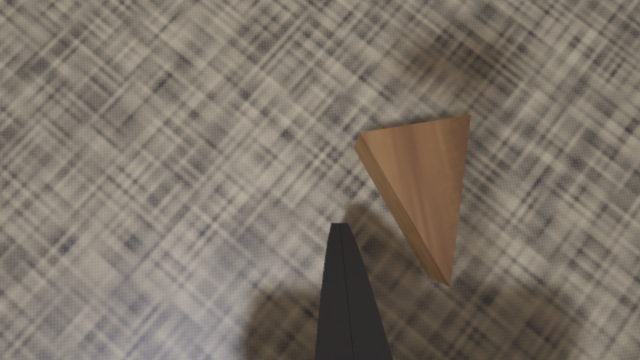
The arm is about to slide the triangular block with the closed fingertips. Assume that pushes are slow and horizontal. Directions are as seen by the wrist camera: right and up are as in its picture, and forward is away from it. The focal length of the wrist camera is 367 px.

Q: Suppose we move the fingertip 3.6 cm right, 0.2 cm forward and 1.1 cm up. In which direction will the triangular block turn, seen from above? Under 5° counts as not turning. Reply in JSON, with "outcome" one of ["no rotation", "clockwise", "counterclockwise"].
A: {"outcome": "counterclockwise"}

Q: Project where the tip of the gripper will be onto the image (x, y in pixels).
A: (430, 202)

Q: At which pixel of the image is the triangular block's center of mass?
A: (417, 180)

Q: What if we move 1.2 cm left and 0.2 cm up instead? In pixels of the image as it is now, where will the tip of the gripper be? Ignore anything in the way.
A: (308, 225)
